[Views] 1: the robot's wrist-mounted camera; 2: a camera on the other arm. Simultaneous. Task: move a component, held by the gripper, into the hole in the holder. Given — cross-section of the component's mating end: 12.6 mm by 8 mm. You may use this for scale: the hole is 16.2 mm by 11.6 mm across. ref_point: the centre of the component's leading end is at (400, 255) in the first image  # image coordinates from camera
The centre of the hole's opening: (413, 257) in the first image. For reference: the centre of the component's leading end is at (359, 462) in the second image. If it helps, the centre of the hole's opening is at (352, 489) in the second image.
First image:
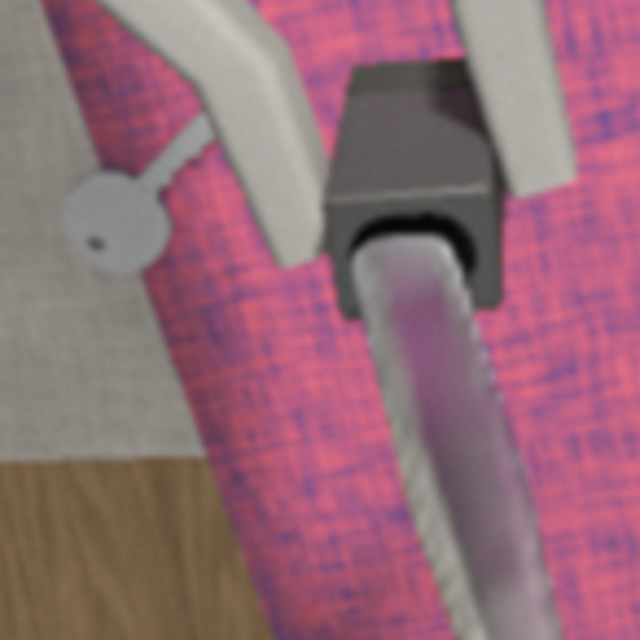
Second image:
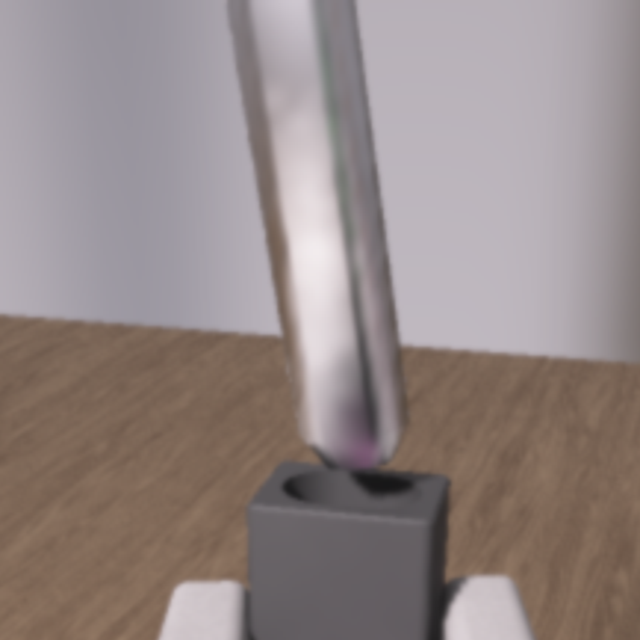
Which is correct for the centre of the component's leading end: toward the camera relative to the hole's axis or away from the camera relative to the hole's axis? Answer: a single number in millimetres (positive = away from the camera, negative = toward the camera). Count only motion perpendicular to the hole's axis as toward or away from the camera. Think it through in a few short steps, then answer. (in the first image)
The first image: leading end at (400, 255), hole at (413, 257)
The second image: leading end at (359, 462), hole at (352, 489)
Let g be the gap along the axis, d the offset away from the first image's camera, and s the offset to the right in the first image
s ≈ -1.7 mm
In the first image it looks 0.1 mm out along the axis: 0.41 g + 0.91 d + 0.01 s = 0.1
In the second image it looks 2.9 mm out along the axis: 0.94 g + 0.3 d + 0.14 s = 2.9
Solving: g = 3.9 mm, d = -1.6 mm
=> -1.6
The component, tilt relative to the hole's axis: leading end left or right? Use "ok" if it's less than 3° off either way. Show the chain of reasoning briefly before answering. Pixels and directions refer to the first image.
Leading end at (400, 255)
50 mm back along its center line: (457, 453)
If it were straight, that would be at (373, 457)
The difference has a component of 82.5 px right
At about 9.79 px/mm, that's 82.5 / 9.79 = 8.4 mm
Its rear end leans asin(8.4 / 50) = 10° that way, so its leading end points left
=> left
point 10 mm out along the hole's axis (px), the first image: (409, 291)
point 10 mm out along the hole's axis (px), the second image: (353, 402)
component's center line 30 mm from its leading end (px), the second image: (316, 174)
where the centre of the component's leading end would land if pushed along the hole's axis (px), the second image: (359, 495)
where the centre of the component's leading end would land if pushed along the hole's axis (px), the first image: (401, 242)
